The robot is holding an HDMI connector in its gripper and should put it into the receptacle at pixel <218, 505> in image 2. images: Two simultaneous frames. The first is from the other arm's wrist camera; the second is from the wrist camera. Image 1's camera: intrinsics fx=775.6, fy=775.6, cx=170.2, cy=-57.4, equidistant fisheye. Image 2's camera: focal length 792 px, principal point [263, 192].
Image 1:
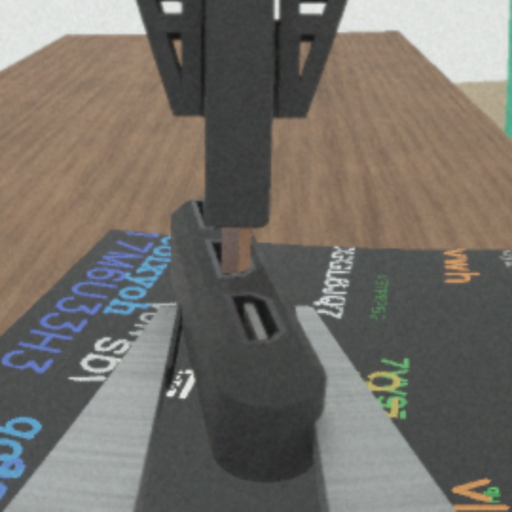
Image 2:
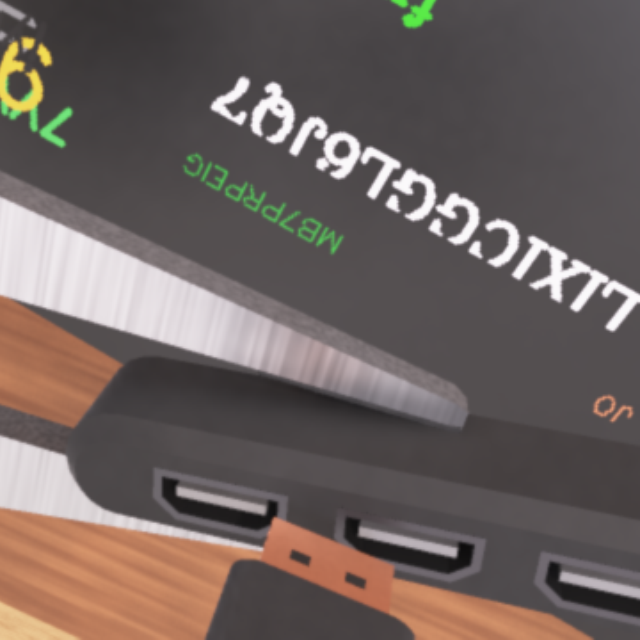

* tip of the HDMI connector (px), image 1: [237, 256]
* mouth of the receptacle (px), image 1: [255, 316]
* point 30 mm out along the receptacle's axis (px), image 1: [262, 131]
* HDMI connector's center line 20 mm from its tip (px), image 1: [239, 143]
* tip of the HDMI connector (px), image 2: [328, 553]
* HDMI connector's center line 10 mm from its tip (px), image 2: [311, 628]
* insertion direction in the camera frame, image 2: [0.24, -0.33, 0.91]
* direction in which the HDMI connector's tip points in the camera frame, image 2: [0.24, -0.33, 0.91]
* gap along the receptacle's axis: 4.1 mm
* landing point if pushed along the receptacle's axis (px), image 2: [333, 527]
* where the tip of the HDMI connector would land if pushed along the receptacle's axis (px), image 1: [236, 277]

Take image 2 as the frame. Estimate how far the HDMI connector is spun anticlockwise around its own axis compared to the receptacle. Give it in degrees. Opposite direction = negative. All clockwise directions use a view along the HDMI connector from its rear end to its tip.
-13

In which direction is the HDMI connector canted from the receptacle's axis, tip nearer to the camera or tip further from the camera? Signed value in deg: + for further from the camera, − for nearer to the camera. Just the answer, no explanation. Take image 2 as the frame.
0

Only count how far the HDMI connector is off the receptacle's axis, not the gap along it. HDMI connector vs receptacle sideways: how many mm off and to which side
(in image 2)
13.7 mm, right
